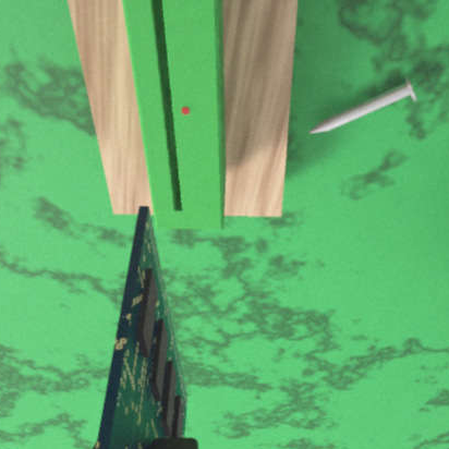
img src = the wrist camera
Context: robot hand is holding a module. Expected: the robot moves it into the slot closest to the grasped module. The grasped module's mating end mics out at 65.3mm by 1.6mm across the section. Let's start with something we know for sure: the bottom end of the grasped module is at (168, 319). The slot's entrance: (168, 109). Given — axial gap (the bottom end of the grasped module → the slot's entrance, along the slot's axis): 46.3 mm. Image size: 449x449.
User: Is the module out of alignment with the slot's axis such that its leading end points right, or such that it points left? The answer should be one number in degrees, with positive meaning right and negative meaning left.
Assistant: 0.0
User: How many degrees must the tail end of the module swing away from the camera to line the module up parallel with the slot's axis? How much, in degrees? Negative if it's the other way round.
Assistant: 0.0
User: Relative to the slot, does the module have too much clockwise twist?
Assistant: No.
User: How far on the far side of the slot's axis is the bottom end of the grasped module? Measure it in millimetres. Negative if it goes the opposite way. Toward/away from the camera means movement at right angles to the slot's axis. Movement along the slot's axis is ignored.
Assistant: 18.8
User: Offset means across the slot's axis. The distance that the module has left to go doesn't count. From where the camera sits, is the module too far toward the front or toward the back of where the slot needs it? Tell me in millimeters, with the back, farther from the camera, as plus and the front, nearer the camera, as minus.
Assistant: +18.8 mm
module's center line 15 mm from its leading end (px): (161, 382)
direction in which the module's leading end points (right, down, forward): [-0.02, -0.75, 0.66]
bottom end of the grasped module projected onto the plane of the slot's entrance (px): (184, 174)
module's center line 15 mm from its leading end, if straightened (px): (161, 382)
